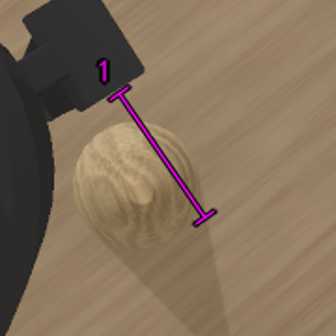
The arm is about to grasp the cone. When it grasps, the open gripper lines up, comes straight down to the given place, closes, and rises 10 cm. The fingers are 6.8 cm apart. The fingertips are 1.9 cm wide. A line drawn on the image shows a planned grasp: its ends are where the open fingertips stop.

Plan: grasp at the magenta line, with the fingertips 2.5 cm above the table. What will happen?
It slips out as the fingers close.
